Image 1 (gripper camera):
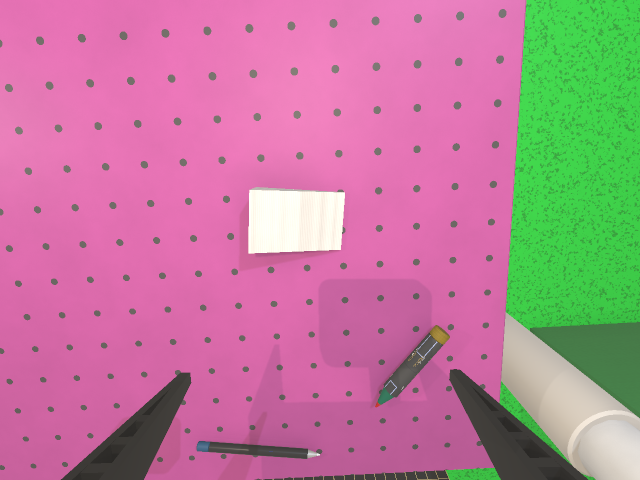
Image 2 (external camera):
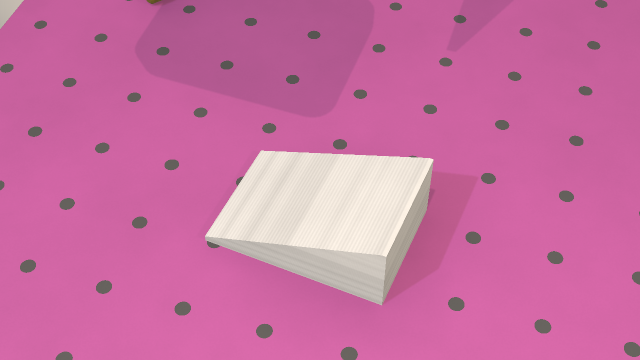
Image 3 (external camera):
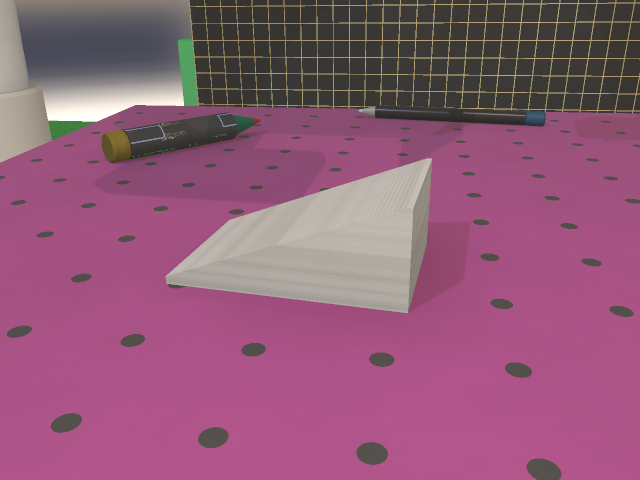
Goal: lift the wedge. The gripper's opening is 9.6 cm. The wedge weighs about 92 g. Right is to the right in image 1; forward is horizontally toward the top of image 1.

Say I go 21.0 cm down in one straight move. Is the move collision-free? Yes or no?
No
